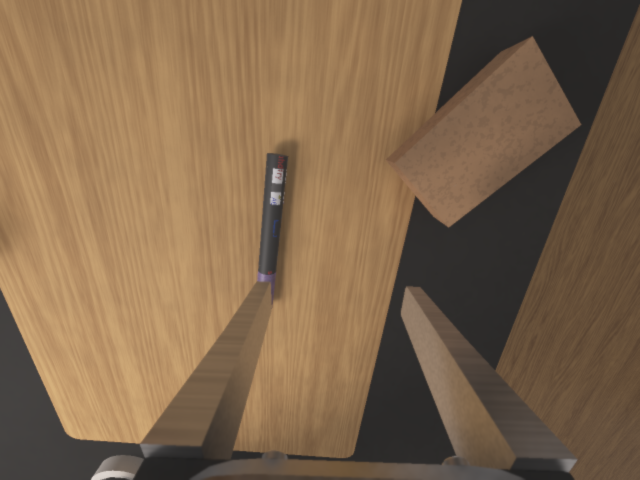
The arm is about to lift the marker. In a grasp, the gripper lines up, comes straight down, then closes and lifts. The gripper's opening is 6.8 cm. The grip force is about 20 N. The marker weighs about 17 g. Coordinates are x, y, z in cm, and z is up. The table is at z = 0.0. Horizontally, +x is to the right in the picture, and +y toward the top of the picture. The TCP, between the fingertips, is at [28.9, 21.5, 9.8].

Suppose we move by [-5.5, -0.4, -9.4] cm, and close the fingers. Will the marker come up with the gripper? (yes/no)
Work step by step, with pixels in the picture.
Open fingertips: [229, 236] and [307, 239]
Their height above the table: 0.4 cm
Way in: clear.
The fingers overlap it by 1.3 cm from their tips.
Width at the pads: 1.7 cm
Once gripped, the pads press on it head-on.
Weight: about 17 g
Center of mass: [269, 240], 0.0 cm horizontally from the middle of where it's gripped
The pads can hold that.
Answer: yes

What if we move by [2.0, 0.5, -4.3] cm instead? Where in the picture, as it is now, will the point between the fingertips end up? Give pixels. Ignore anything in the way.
[363, 253]

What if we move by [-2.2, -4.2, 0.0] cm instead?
[297, 358]
